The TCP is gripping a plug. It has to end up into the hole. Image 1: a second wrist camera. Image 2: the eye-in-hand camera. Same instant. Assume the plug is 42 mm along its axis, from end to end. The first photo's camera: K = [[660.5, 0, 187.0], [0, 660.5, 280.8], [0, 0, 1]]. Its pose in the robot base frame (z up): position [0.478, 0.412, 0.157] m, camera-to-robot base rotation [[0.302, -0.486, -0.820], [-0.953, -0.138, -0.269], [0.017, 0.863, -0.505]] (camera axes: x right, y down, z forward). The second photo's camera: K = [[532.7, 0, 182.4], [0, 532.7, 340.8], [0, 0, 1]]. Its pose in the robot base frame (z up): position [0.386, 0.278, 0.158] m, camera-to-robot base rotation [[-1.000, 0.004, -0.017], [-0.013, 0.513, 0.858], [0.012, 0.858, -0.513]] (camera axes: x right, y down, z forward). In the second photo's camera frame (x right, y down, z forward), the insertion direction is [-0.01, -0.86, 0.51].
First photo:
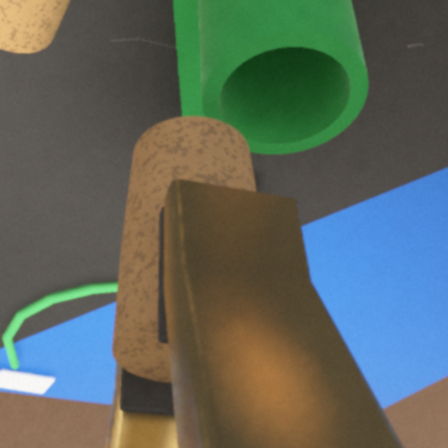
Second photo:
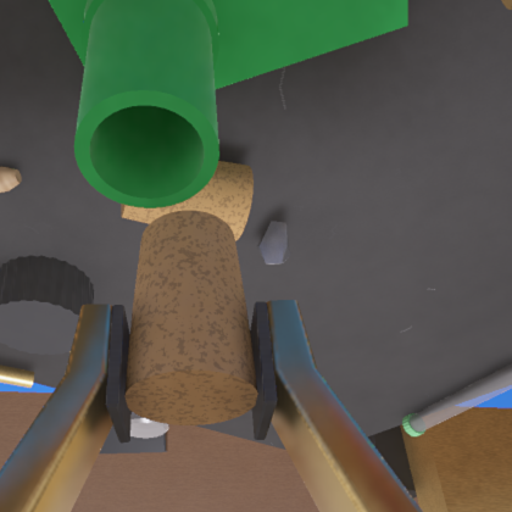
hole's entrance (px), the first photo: (284, 99)
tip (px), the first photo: (191, 158)
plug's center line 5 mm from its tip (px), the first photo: (191, 177)
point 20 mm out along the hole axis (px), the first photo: (293, 176)
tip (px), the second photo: (188, 243)
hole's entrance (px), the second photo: (147, 156)
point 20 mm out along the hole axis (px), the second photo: (145, 220)
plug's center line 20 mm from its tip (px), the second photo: (189, 310)
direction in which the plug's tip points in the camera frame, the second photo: [-0.01, -0.86, 0.51]
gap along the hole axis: 1.2 cm
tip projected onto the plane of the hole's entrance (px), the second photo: (187, 209)
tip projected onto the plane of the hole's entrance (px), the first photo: (190, 114)
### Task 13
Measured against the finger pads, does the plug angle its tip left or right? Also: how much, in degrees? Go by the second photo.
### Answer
0°
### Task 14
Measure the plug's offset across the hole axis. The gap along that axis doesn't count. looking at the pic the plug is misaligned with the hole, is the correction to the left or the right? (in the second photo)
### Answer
to the left
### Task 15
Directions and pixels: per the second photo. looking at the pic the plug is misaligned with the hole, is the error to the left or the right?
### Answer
to the right
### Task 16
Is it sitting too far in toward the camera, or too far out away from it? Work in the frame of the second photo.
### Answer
Too far out away from it
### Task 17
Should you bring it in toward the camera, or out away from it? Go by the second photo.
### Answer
In toward the camera
